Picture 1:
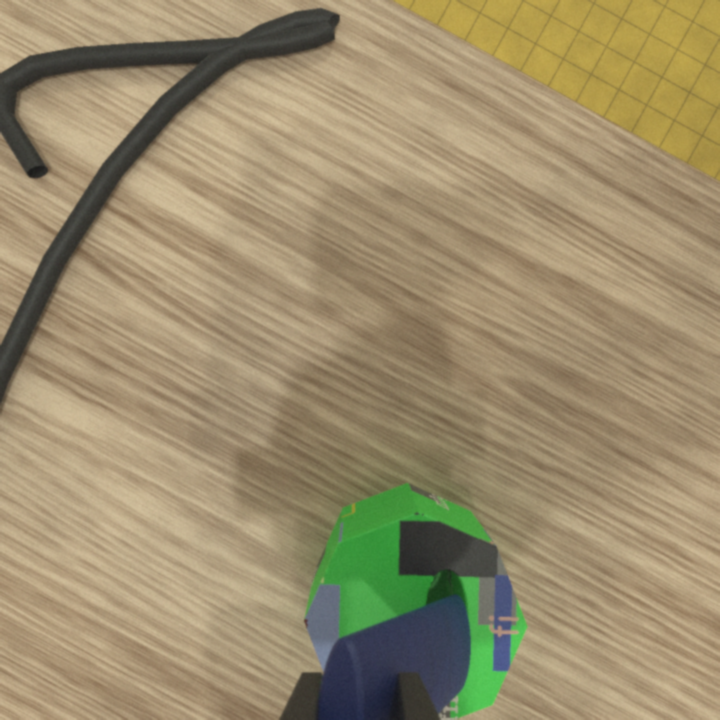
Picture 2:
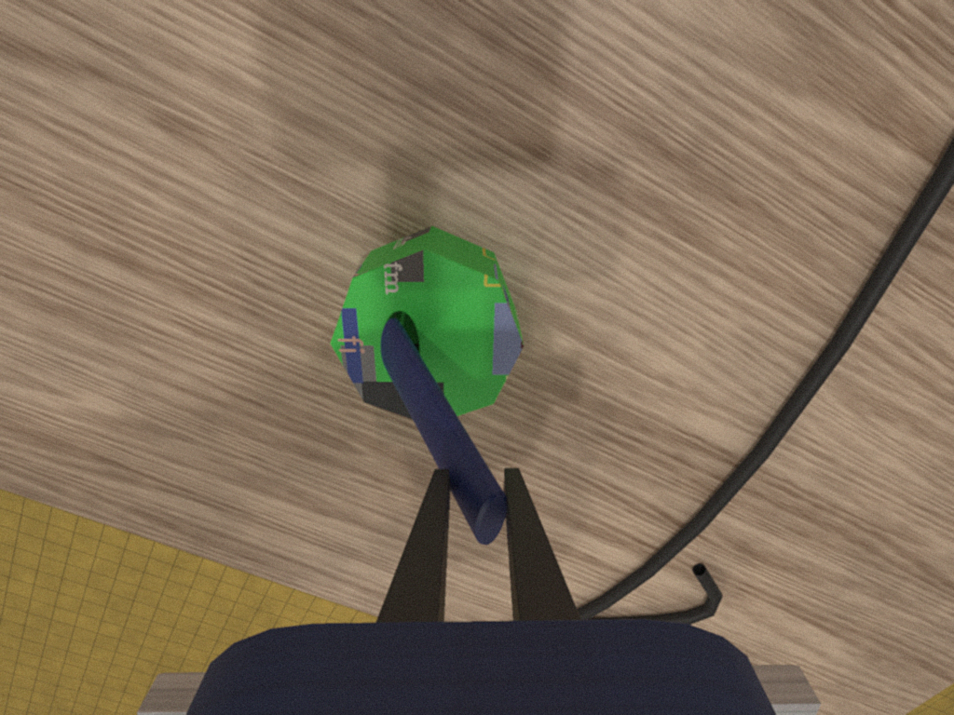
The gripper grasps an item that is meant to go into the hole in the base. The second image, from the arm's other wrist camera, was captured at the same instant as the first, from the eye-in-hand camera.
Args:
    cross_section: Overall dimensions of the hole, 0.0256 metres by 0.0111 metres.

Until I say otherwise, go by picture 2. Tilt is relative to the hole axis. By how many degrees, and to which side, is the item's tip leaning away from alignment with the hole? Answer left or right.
31 degrees, left
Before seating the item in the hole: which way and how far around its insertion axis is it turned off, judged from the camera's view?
counterclockwise 2°
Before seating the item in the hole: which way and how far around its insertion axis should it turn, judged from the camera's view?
clockwise 2°
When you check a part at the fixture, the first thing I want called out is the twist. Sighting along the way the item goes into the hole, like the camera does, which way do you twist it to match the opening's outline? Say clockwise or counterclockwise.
clockwise
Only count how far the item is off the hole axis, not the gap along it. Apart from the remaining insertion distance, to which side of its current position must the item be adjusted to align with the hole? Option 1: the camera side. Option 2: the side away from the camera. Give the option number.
2
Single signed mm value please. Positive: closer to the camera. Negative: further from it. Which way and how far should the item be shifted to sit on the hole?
-2.8
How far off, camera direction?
2.8 mm too close to the camera.
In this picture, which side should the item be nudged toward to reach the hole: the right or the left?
It should be nudged toward the right.
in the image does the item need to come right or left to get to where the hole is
right
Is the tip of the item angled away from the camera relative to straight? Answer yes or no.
no
